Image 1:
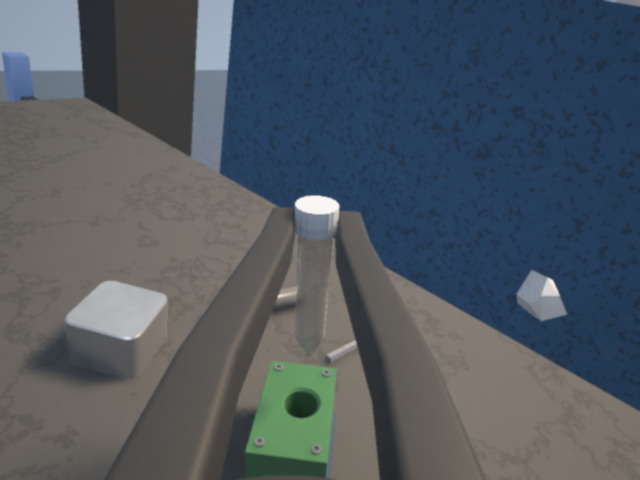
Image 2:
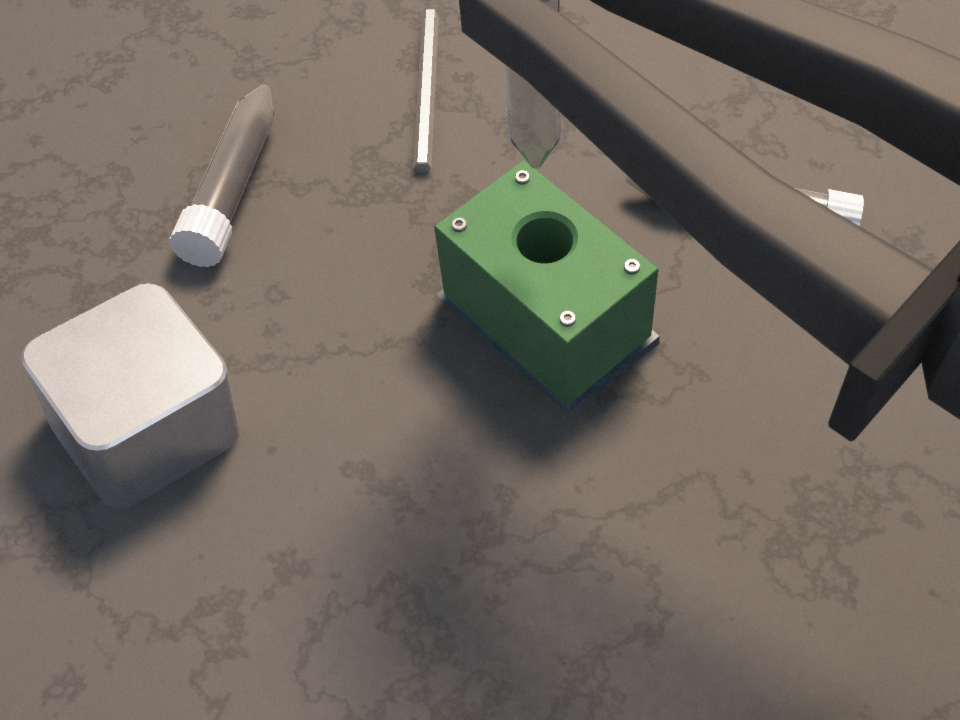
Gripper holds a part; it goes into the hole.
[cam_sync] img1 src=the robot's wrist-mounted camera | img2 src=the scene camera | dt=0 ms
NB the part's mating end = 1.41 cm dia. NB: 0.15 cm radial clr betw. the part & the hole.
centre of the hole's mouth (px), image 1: (301, 402)
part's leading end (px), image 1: (308, 353)
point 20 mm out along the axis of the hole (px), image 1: (302, 373)
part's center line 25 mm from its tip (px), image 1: (310, 312)
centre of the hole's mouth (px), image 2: (544, 237)
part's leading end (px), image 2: (536, 163)
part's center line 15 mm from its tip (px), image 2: (534, 128)
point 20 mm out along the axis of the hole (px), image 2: (543, 195)
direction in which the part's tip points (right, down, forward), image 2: [0.06, 0.52, 0.85]
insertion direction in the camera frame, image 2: [0.06, 0.52, 0.85]
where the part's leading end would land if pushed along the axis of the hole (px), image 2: (538, 224)
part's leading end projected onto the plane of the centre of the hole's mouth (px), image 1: (306, 395)
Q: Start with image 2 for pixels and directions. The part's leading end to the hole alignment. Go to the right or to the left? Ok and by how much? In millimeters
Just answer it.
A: 1.9 mm right
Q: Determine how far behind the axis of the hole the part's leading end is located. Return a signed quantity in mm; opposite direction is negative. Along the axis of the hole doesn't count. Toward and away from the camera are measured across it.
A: 4.8
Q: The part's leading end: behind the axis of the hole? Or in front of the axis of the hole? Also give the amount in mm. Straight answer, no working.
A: 4.8 mm behind
